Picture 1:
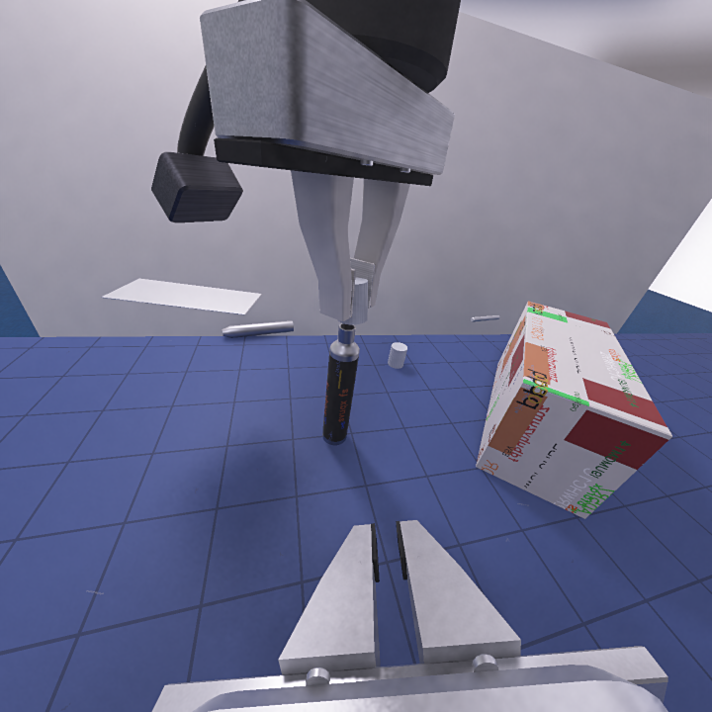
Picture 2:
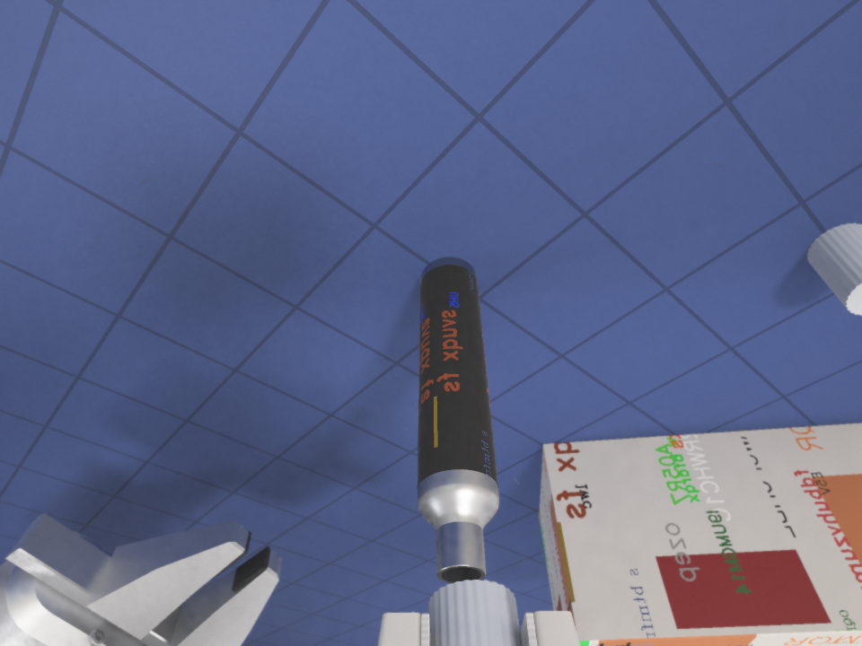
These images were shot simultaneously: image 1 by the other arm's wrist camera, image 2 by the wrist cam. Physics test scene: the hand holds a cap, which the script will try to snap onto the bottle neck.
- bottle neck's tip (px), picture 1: (347, 326)
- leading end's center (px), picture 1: (352, 319)
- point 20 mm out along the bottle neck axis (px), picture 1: (351, 294)
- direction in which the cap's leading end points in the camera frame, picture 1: [0.00, 0.89, 0.46]
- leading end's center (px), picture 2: (472, 602)
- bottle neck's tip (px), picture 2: (461, 575)
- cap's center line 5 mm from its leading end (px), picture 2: (474, 629)
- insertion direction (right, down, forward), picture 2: [0.00, -0.70, 0.71]
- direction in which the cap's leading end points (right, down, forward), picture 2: [-0.01, -0.58, 0.82]
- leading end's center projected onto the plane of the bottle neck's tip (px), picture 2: (470, 578)
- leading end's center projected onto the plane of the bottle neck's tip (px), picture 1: (351, 326)
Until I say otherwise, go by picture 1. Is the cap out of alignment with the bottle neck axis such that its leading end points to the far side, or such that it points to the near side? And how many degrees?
near side, 6 degrees
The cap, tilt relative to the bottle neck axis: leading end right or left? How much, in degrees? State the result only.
right, 7 degrees
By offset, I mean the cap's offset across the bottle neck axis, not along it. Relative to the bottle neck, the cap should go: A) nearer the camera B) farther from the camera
A
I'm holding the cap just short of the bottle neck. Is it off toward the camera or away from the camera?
It's off away from the camera.
